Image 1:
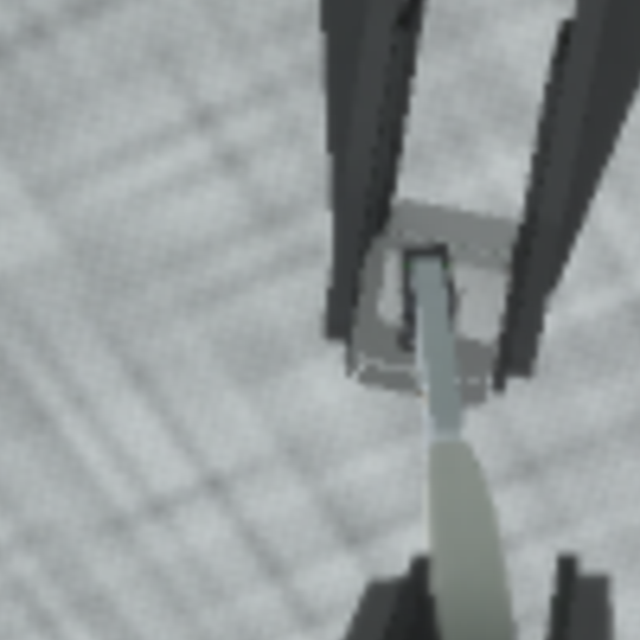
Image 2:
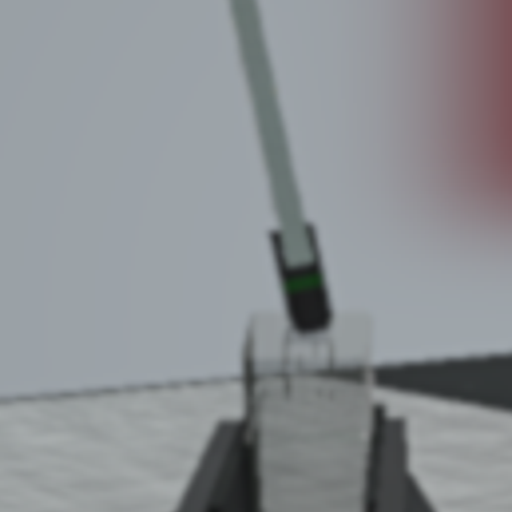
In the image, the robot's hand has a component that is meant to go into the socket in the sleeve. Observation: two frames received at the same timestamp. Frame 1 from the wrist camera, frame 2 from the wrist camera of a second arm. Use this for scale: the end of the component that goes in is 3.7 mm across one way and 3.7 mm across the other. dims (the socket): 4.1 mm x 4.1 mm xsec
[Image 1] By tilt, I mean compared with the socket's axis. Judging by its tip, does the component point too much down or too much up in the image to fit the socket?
up
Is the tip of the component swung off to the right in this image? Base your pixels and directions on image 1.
No.
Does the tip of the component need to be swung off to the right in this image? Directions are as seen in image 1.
Yes.
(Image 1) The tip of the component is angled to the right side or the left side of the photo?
It is angled to the left side.
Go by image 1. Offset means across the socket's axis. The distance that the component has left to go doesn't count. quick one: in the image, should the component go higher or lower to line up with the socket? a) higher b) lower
b
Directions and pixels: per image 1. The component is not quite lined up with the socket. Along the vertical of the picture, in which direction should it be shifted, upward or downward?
Downward
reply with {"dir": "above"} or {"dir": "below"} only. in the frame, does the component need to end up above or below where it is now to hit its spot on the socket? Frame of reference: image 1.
{"dir": "below"}
